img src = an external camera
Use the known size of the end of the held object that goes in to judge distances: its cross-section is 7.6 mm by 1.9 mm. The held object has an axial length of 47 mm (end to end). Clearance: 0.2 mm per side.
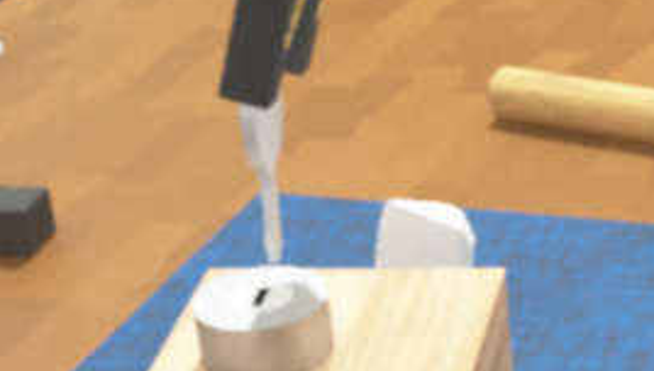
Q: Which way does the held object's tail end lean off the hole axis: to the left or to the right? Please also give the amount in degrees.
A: Right, 3 deg
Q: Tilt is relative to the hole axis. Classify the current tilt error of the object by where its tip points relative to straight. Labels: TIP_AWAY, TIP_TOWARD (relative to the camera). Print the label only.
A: TIP_TOWARD
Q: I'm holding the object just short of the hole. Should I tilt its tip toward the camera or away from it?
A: Away from the camera.
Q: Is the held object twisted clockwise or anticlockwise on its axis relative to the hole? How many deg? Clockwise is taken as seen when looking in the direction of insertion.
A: Can't tell exactly from this view: probably between 17 deg clockwise and 14 deg anticlockwise. A closer look or another angle would help.
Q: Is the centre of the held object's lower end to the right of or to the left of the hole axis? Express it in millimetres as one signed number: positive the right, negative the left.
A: 4.0
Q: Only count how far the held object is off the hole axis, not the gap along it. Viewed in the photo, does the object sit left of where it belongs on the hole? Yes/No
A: No
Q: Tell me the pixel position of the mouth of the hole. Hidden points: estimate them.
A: (260, 297)
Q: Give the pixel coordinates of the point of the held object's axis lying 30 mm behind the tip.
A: (262, 120)
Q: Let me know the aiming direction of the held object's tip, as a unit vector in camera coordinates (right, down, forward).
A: [0.08, 0.96, 0.27]
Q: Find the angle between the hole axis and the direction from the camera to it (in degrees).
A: 64 deg
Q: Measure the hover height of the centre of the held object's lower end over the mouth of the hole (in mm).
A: 7.0 mm
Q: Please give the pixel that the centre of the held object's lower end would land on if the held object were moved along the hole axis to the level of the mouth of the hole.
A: (278, 291)
